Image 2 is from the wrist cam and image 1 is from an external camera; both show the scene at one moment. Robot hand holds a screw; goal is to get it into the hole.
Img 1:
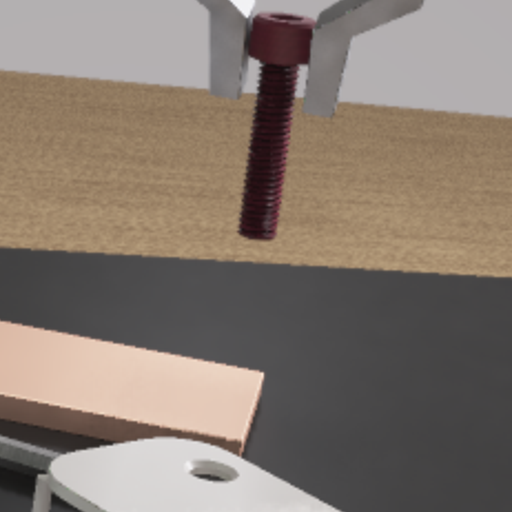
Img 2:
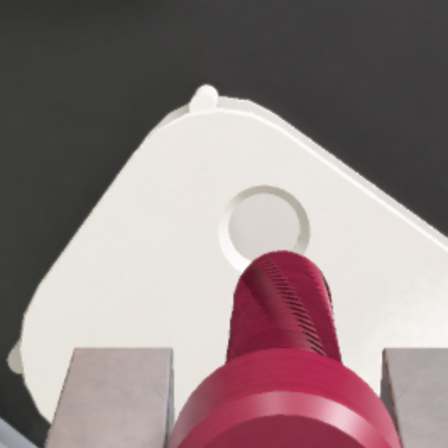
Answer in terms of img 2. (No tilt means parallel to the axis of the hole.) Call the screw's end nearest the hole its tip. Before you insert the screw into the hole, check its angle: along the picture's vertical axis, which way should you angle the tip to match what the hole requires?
Down
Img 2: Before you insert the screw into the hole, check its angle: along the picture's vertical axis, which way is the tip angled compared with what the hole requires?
Up
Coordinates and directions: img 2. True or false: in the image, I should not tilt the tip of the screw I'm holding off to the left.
False
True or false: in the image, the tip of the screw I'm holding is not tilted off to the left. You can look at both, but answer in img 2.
True
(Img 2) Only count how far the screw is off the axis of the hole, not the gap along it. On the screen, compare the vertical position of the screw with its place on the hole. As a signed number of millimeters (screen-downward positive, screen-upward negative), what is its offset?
-4.7 mm
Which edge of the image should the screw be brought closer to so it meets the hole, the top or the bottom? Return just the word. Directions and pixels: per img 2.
bottom
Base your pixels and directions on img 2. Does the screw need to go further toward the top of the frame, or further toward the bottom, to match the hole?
Further toward the bottom
